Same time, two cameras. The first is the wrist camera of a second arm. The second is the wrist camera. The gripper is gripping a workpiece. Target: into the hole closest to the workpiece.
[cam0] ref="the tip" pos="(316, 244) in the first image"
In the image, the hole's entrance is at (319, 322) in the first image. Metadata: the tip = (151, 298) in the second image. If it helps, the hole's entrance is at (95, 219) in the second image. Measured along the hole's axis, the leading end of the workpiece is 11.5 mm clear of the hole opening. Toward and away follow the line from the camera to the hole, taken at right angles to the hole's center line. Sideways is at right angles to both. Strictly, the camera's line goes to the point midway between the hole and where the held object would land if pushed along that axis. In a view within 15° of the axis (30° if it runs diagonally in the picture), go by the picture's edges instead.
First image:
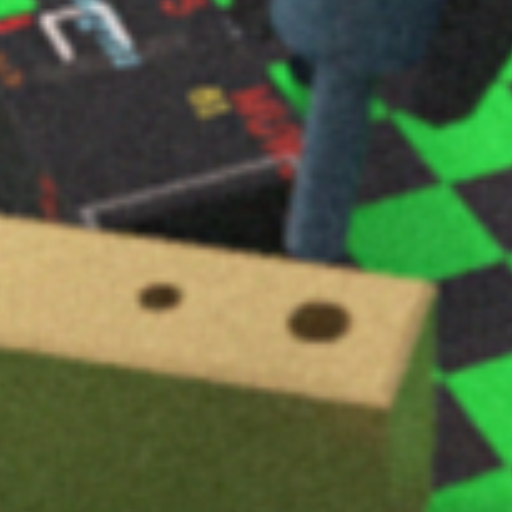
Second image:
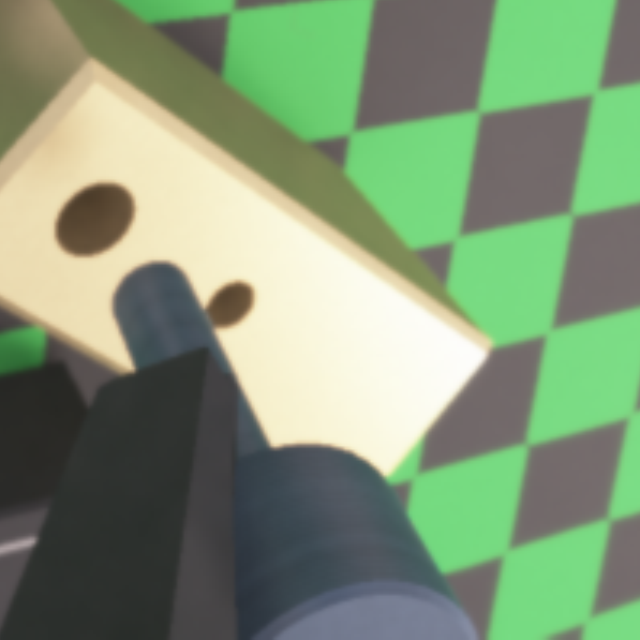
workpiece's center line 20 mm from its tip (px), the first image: (343, 98)
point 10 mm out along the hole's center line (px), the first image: (318, 251)
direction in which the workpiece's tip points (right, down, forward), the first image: [-0.19, 0.84, 0.51]
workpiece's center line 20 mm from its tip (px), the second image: (226, 465)
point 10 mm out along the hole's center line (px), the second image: (139, 291)
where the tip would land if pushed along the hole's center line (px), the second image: (101, 215)
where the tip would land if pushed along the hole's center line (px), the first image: (317, 324)

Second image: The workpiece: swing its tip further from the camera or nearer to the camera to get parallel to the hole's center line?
nearer

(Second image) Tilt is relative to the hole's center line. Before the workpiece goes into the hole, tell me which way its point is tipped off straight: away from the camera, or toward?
Away

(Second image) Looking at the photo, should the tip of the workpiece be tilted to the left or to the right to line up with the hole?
To the left.

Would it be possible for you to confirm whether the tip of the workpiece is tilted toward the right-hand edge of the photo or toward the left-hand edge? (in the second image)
It is tilted toward the right-hand edge.

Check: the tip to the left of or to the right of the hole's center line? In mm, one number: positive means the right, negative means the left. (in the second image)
0.6

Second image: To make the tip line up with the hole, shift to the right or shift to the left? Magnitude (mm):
0.6 mm left
